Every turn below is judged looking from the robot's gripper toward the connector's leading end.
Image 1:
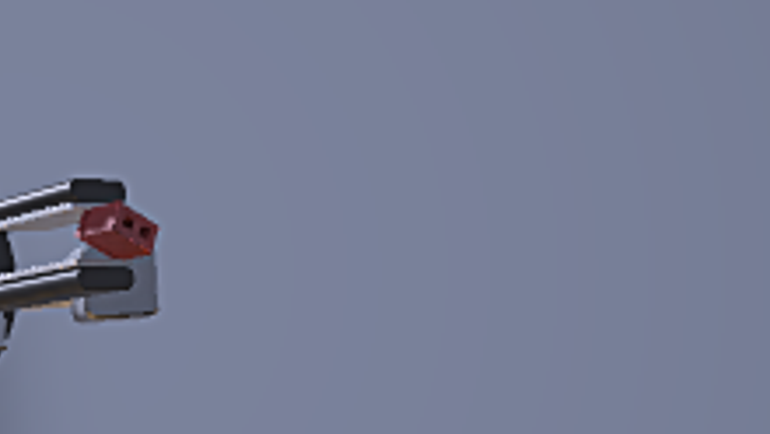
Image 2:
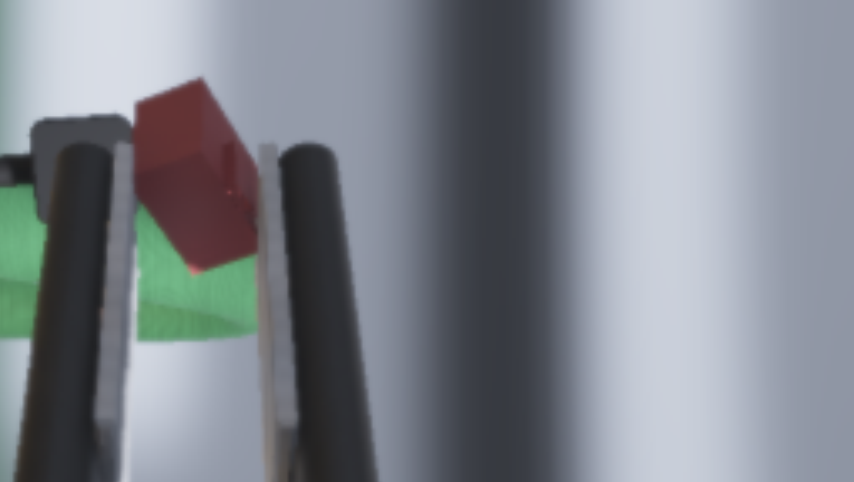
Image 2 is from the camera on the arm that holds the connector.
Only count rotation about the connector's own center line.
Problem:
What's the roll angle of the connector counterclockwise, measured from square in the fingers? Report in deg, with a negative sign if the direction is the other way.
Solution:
26
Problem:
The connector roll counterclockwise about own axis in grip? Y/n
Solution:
Yes
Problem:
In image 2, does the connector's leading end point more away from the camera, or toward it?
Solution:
Away
